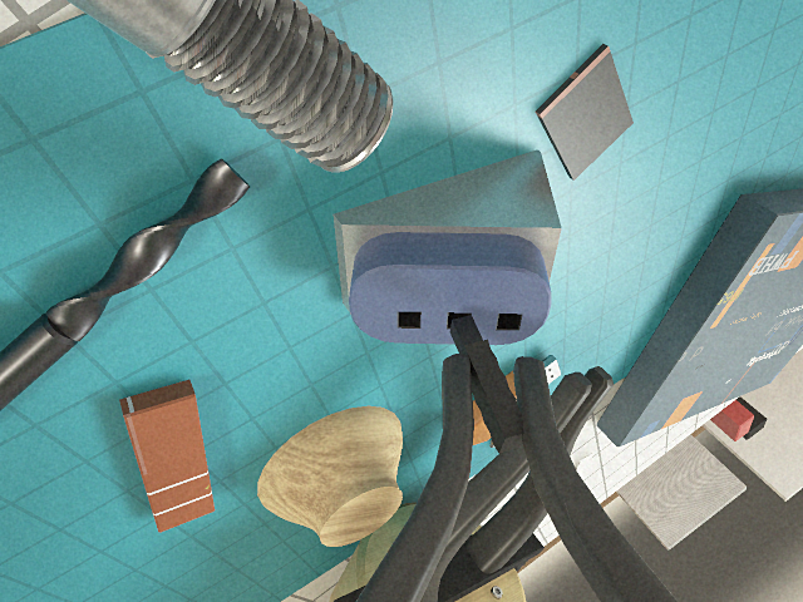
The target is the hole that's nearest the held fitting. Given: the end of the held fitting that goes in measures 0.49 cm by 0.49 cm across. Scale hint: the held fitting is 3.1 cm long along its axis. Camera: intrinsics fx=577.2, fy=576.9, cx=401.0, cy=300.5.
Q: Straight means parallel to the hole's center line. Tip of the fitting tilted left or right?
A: Left
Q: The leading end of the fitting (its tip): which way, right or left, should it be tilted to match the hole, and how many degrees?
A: Right, 18°
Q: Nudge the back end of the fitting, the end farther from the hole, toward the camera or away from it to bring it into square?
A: Toward the camera
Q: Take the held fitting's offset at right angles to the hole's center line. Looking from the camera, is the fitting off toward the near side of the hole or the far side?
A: Near side
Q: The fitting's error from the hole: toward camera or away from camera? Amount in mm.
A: Toward camera, 3.9 mm.
